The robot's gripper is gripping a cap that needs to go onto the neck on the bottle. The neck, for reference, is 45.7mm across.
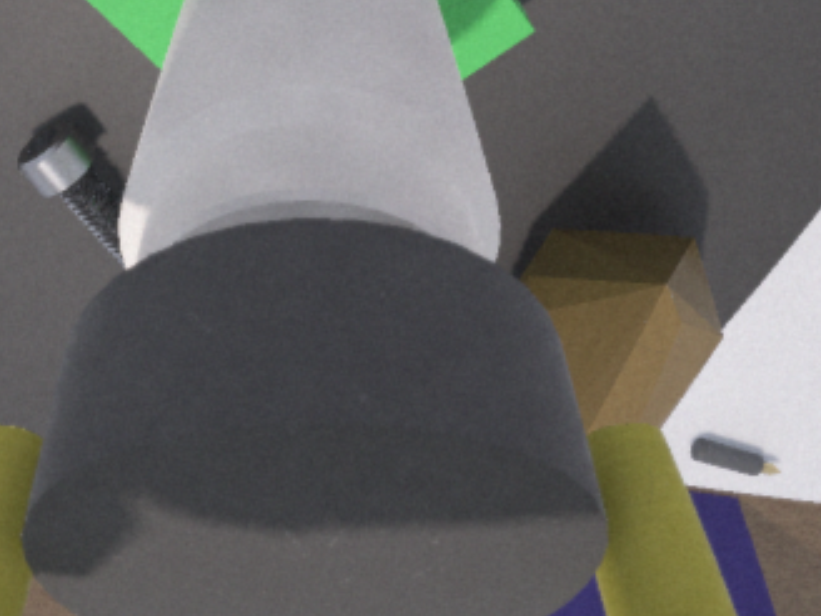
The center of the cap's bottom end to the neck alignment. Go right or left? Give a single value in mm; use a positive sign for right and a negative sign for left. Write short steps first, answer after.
Leading end at (313, 406), neck at (308, 340)
Gap along the axis ≈ 16.3 mm
Pushed straight on, it lands at (313, 296)
Its miss has a component of 5.0 px right
Scale that way ≈ 8.34 px/mm
Offset = 5.0 / 8.34 = 0.6 mm
=> -0.6
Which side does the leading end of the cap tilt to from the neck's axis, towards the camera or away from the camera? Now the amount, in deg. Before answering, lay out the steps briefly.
If it were straight, the cap would be seen about 52° from end-on
It's seen about 54° from end-on
Its back end leans 54 - 52 = 2° away from the camera, so its leading end points towards the camera
=> 2° towards
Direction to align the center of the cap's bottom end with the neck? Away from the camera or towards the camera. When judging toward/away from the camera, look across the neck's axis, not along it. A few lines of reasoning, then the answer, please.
Leading end at (313, 406), neck at (308, 340)
Gap along the axis ≈ 16.3 mm
Pushed straight on, it lands at (313, 296)
Its miss has a component of 44.5 px towards the camera
Scale that way ≈ 5.78 px/mm
Offset = 44.5 / 5.78 = 7.7 mm
=> away
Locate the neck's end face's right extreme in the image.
(483, 339)
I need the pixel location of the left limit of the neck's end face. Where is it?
(133, 338)
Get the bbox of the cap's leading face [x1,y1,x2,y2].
[64, 216, 561, 523]
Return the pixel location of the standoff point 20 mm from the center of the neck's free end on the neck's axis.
(307, 476)
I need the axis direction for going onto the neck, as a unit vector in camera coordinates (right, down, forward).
[0.01, -0.61, 0.80]
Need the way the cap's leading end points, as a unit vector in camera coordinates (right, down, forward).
[0.00, -0.63, 0.78]
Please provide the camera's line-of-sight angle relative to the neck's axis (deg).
47
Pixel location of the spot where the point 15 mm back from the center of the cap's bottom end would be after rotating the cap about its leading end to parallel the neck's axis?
(313, 532)
